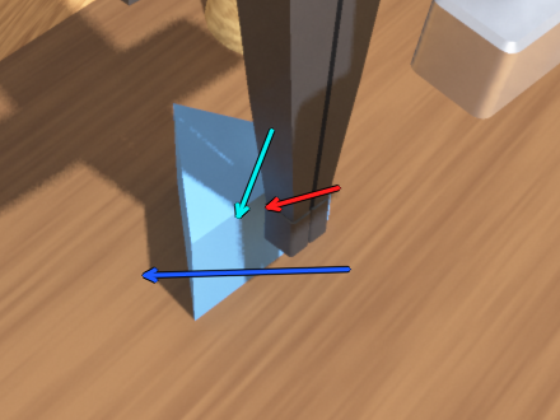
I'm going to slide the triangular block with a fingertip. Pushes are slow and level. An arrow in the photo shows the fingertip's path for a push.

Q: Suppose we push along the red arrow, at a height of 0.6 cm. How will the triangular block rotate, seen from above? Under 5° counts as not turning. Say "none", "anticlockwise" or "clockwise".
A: clockwise
